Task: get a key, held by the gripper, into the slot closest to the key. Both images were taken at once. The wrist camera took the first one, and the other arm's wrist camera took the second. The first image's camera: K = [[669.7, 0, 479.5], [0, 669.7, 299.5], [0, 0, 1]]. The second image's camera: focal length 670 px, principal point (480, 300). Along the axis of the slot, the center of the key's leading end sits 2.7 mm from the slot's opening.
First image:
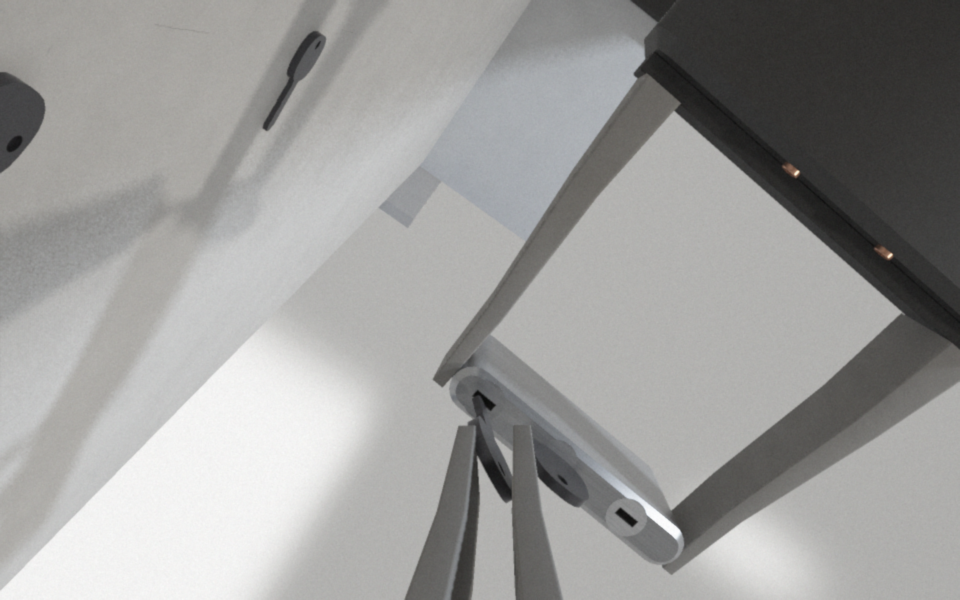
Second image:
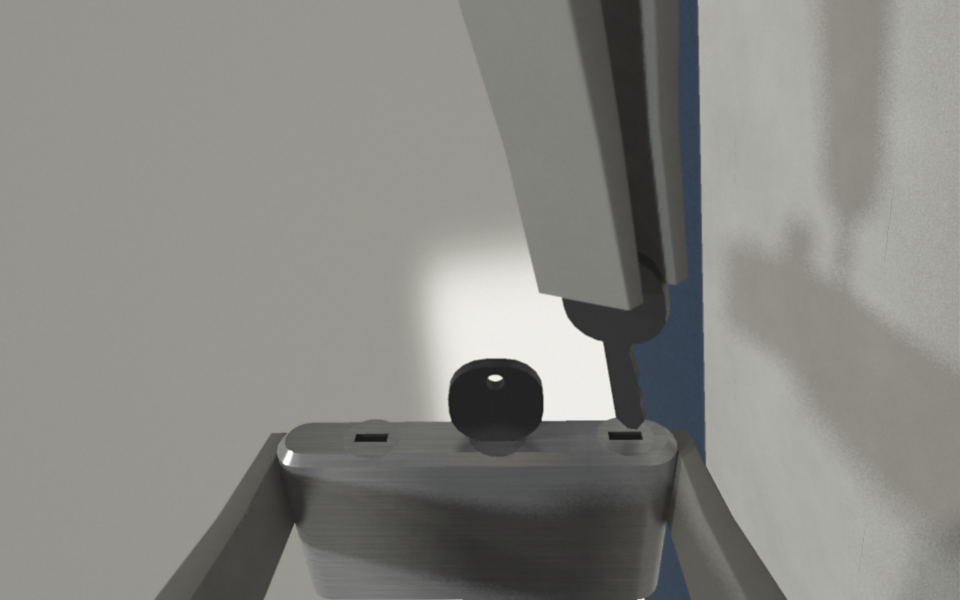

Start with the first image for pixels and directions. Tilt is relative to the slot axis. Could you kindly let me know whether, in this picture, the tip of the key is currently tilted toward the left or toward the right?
The tip is tilted toward the left.

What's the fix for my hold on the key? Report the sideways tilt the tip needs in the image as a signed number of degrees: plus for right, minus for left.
10°

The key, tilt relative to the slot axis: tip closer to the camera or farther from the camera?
closer

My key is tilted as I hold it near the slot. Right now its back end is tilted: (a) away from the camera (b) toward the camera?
a

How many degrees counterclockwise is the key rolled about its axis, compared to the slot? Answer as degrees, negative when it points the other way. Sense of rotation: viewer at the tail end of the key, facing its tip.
-23

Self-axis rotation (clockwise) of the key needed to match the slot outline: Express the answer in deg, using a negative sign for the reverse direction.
-23

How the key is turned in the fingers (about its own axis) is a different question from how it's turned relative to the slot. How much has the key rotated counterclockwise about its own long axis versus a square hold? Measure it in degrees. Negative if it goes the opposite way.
24

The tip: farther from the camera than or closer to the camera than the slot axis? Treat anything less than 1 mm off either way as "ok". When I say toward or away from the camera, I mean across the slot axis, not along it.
ok

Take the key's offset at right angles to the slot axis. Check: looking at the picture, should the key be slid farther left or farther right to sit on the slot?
Farther right

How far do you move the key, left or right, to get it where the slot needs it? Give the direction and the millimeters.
1.7 mm right
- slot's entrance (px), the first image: (484, 400)
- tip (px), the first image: (478, 400)
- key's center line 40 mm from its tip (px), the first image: (494, 467)
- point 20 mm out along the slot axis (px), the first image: (480, 423)
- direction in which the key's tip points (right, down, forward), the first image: [-0.11, -0.28, 0.96]
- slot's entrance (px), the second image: (625, 435)
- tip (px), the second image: (633, 425)
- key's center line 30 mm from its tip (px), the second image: (617, 319)
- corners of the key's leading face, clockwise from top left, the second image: (630, 421), (639, 422), (637, 429), (627, 428)
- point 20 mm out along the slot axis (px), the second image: (631, 365)
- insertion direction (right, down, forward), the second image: [0.04, 0.86, 0.51]
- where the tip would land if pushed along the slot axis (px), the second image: (632, 434)
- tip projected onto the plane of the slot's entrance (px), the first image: (478, 397)

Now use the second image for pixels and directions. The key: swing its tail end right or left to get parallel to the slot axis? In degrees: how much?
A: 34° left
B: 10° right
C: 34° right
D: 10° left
B

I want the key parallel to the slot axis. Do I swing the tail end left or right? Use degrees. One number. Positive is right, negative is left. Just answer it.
10
